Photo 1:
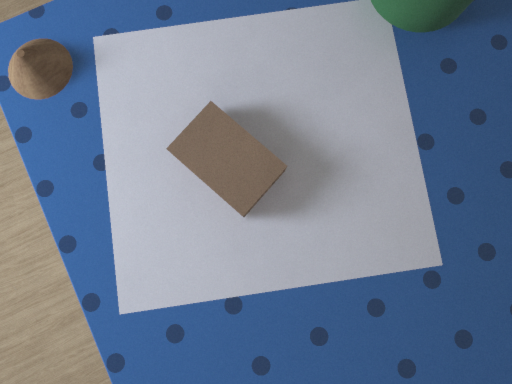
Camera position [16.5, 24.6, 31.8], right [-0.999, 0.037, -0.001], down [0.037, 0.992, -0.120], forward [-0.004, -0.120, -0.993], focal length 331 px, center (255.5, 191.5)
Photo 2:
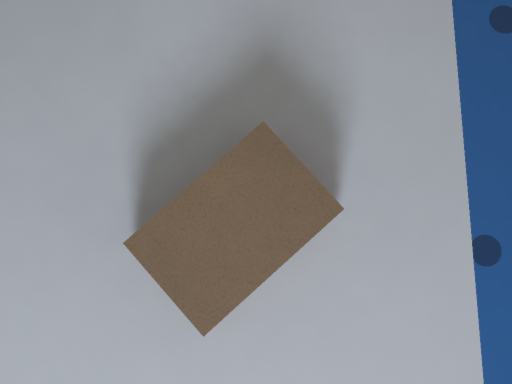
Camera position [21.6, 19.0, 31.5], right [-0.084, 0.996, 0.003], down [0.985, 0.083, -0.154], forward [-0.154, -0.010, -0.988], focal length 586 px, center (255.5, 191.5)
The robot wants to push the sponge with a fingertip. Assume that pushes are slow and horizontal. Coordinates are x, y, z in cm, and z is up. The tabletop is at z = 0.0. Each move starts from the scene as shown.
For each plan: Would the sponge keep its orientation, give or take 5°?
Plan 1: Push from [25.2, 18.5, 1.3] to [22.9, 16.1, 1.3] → No.
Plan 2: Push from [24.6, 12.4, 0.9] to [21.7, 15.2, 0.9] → Yes.
